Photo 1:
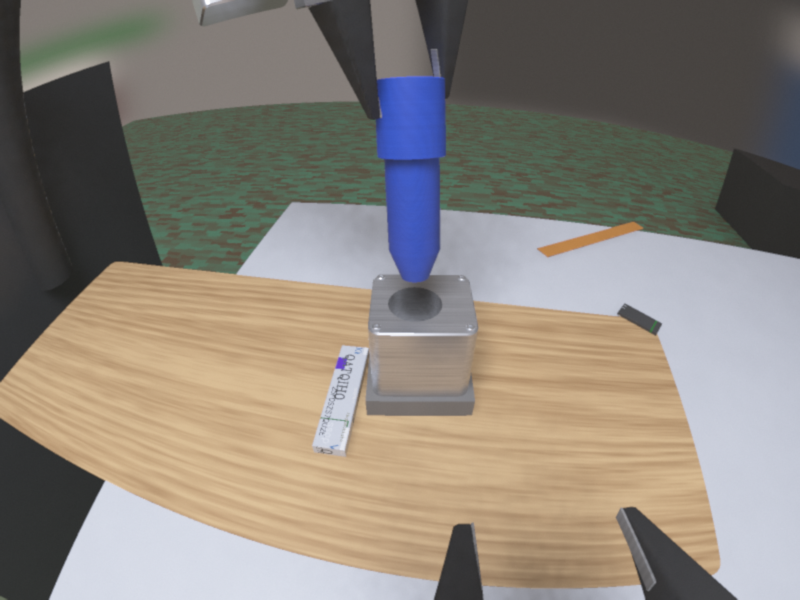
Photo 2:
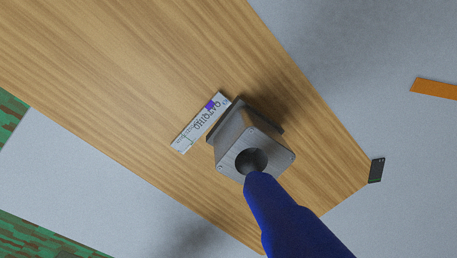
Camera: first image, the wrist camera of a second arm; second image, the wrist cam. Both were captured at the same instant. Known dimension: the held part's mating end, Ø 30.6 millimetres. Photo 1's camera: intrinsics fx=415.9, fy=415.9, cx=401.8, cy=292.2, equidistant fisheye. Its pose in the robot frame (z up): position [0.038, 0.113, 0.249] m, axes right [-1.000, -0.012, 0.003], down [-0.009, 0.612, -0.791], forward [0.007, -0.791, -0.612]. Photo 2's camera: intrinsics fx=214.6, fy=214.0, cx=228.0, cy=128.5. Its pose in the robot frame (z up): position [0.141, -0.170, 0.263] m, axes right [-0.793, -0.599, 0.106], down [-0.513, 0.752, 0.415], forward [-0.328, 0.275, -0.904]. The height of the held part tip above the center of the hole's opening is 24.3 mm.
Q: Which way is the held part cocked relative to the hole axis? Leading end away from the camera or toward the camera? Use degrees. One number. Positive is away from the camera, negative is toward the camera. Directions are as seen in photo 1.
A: -12.1
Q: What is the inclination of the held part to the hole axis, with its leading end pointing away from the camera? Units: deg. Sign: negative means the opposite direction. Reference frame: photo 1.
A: -12.1
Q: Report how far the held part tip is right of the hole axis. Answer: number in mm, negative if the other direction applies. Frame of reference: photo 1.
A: -0.4
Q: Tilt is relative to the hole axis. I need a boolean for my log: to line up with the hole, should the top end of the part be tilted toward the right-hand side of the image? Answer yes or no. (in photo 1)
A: yes
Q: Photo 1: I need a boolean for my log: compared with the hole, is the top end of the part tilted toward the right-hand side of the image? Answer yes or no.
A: no
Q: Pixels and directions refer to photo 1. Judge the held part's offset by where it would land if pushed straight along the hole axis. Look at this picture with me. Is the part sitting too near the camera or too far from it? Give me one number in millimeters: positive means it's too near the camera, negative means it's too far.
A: +4.0 mm
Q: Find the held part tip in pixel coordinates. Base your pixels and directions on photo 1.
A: (415, 276)
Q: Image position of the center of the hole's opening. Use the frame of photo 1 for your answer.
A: (415, 303)
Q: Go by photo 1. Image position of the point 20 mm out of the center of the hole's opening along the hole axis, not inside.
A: (415, 278)
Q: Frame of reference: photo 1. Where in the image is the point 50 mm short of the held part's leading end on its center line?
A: (413, 195)
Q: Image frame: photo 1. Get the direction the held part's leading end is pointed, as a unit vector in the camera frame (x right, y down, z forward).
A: [0.04, 0.90, 0.43]
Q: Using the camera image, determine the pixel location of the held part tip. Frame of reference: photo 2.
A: (253, 179)
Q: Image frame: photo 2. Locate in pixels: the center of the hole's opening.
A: (251, 162)
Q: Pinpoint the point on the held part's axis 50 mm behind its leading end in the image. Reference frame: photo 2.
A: (274, 210)
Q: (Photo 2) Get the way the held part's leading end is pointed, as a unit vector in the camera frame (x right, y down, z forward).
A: [-0.20, -0.23, 0.95]
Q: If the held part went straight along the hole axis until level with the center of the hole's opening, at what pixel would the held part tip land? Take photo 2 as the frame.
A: (248, 164)
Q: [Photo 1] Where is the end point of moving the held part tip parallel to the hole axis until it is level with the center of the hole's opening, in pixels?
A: (414, 307)
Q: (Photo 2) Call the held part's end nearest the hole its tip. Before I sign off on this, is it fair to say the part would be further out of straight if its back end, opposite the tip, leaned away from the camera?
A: No
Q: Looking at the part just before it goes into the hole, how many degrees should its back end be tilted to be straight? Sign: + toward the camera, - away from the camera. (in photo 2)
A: -8.9°
